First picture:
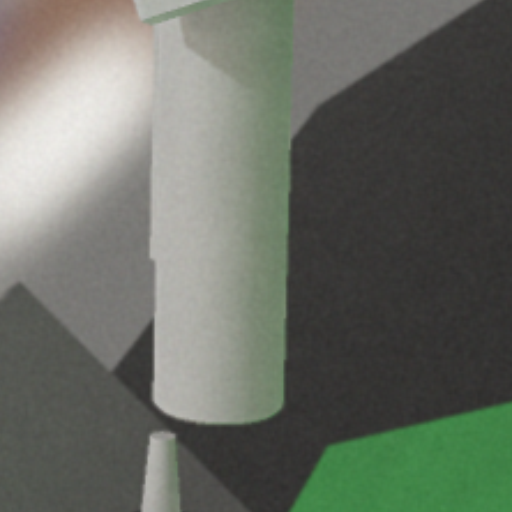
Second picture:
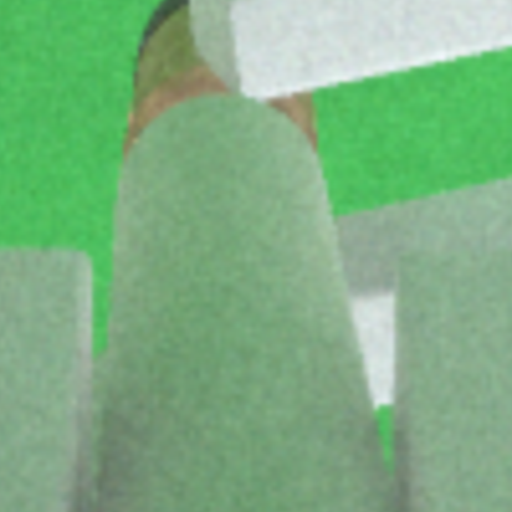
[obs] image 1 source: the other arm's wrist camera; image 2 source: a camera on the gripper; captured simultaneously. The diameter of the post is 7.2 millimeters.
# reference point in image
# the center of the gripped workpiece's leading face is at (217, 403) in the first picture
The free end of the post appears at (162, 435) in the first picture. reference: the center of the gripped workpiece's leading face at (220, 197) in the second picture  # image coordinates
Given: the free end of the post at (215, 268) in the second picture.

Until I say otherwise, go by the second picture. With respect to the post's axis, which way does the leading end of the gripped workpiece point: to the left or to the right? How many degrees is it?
left, 2°

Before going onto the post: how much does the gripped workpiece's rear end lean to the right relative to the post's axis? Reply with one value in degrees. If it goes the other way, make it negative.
+2

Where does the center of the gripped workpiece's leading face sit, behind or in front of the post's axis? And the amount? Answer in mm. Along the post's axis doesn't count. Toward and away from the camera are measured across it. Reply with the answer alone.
in front, 4.7 mm

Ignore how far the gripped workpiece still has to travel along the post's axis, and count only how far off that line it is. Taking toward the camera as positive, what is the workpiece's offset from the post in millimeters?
4.7 mm

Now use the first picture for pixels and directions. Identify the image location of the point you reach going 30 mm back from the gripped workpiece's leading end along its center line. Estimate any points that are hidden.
(225, 52)

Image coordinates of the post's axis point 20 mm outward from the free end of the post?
(168, 206)

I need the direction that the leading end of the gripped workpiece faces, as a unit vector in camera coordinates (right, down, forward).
[-0.02, 1.00, 0.09]

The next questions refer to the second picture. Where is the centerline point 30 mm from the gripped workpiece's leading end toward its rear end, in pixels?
(237, 416)

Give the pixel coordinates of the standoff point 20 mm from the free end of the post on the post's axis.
(210, 409)

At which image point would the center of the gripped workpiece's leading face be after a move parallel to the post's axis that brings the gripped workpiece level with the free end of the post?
(221, 179)

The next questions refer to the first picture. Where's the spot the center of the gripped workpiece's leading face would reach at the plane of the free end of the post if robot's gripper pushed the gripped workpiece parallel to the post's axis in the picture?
(217, 440)
